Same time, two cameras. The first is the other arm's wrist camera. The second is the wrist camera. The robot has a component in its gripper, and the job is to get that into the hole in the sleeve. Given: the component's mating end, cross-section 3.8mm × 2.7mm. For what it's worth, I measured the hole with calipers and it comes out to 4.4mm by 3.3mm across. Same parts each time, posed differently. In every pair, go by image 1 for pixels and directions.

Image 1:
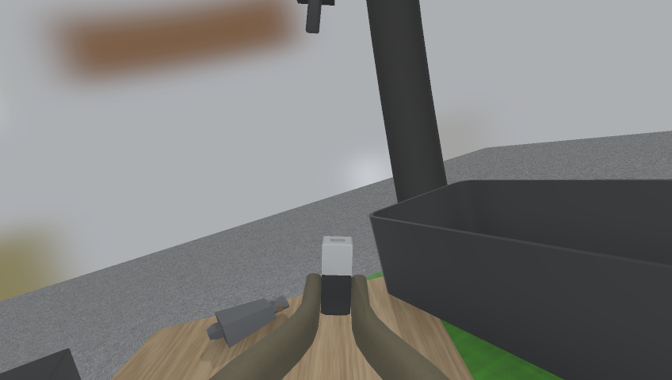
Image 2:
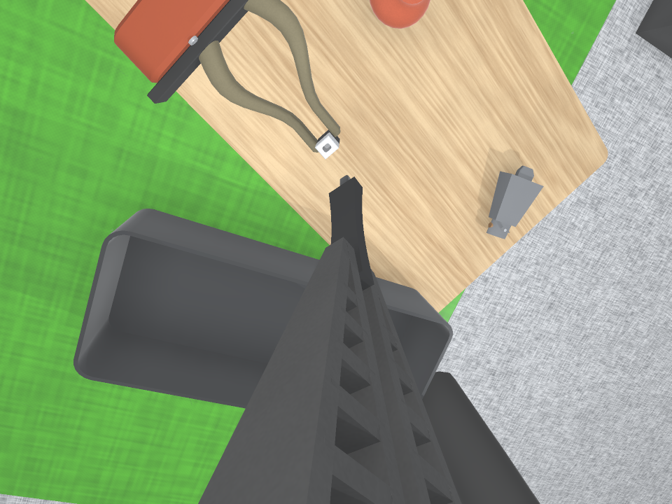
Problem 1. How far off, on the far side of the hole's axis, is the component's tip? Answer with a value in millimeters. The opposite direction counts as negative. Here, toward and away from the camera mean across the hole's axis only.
5.5

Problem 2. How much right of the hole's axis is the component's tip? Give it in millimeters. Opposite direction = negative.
-9.0

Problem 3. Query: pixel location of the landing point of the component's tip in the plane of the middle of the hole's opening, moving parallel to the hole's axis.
(309, 234)

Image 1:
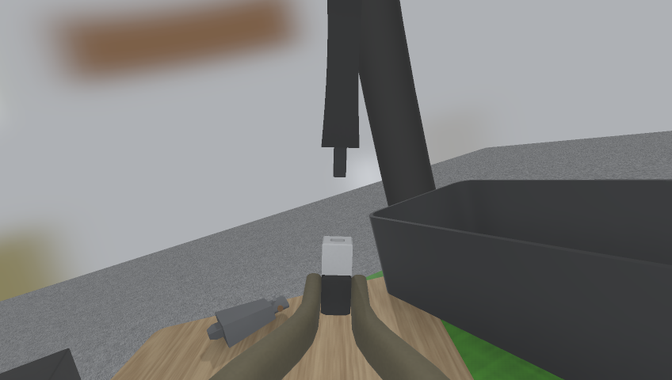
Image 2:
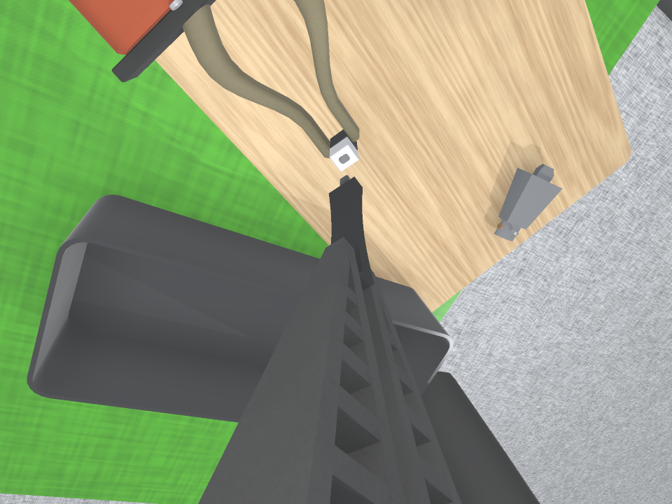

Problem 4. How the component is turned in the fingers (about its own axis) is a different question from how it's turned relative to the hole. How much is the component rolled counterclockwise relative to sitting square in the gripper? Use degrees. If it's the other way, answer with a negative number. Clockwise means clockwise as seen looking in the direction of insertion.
0

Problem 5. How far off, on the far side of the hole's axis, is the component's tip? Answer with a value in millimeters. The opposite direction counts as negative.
0.0

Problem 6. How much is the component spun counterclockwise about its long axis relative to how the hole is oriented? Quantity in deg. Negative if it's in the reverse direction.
0

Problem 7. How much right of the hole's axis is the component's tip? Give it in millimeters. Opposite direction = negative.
0.0

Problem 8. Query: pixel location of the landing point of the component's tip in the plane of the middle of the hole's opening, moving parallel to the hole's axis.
(337, 239)

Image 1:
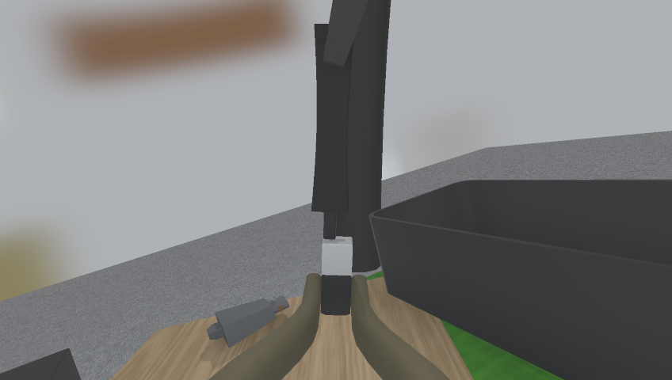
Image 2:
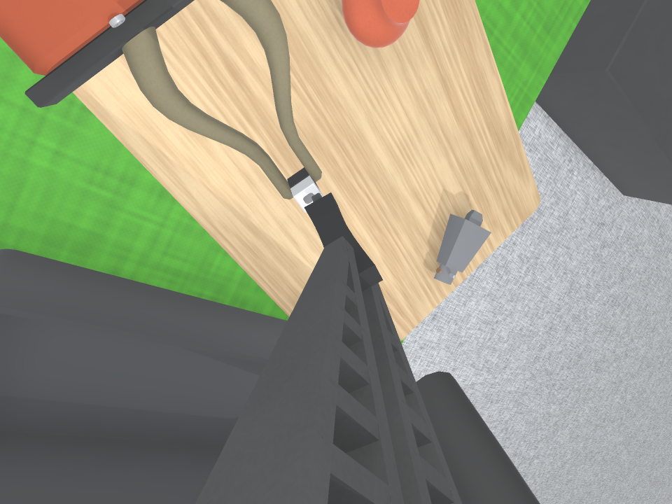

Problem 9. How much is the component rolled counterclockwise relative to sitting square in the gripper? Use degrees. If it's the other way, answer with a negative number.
-10

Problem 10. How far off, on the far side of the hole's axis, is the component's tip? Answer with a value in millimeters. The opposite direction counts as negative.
1.2

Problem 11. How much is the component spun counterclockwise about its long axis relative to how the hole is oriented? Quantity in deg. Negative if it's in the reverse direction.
-5

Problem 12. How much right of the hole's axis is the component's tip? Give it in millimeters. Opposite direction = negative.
-2.5

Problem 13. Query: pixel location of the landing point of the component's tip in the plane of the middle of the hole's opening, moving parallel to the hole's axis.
(329, 238)

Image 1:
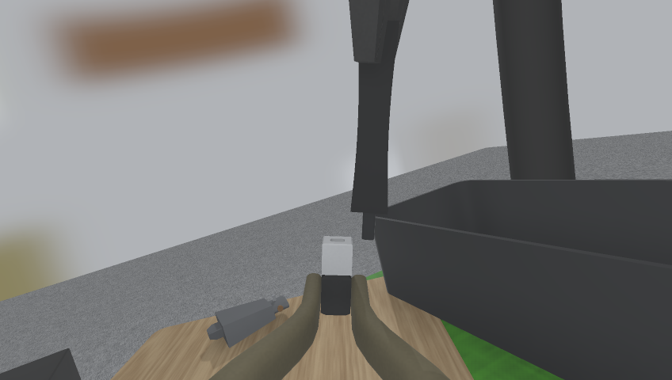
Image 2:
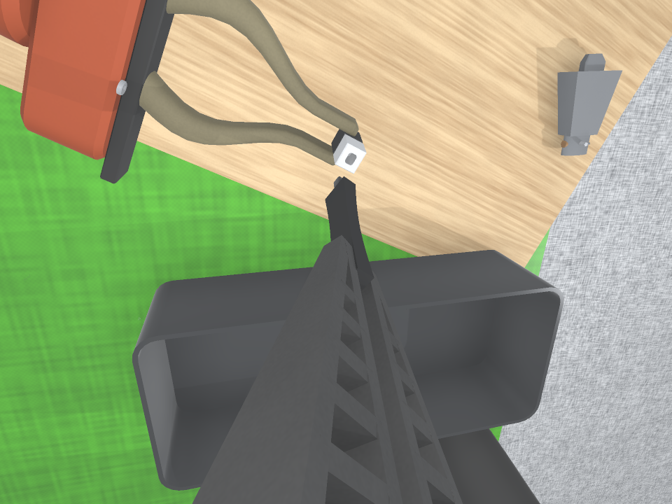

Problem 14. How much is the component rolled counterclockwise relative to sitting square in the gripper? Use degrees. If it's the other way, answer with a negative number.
17

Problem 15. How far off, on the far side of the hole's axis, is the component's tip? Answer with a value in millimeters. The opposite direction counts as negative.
0.6

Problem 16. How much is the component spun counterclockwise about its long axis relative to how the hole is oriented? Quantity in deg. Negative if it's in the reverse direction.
-8

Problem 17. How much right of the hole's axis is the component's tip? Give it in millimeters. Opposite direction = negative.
9.4

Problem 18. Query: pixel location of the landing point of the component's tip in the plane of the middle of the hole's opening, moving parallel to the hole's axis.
(367, 240)
